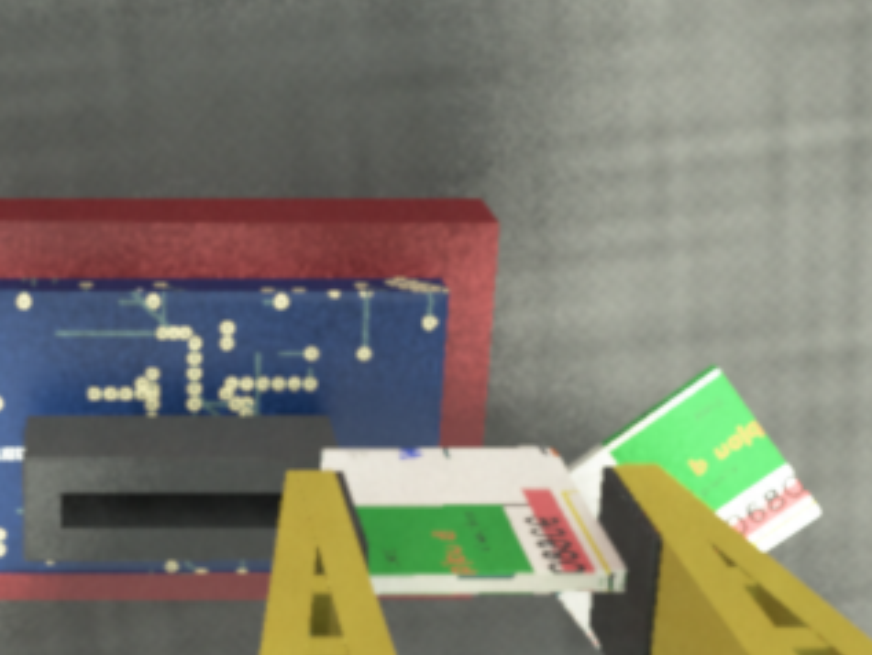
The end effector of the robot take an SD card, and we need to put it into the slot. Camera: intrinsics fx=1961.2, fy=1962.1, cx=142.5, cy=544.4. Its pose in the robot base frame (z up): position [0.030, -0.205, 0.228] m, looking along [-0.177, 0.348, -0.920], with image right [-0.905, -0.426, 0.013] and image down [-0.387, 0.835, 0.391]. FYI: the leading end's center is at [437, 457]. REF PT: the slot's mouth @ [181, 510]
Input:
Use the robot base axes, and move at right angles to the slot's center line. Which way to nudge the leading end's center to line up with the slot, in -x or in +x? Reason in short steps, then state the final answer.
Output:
Move right ≈ -27.5 mm, along [-0.77, -0.64, 0.00]
Move away from the camera ≈ 0.3 mm, along [-0.64, 0.77, 0.00]
x: -27.5 × -0.77 + 0.3 × -0.64 = 21.0 mm
=> +x
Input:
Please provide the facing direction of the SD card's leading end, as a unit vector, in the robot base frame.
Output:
[0.00, 0.00, -1.00]
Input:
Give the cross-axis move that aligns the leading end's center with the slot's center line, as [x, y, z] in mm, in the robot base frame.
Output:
[20.9, 17.9, 0.0]
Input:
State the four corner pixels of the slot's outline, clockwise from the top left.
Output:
[59, 493], [302, 493], [301, 528], [60, 528]
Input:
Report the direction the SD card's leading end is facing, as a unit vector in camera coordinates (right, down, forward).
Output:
[-0.01, -0.39, 0.92]
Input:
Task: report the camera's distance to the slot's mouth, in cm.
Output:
21.0 cm
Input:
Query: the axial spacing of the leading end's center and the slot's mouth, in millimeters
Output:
3.8 mm
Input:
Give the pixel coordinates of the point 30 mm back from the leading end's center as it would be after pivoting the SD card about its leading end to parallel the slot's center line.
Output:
[487, 574]
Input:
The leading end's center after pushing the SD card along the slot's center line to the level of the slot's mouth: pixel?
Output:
[431, 445]
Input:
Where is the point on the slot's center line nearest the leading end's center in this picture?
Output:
[182, 524]
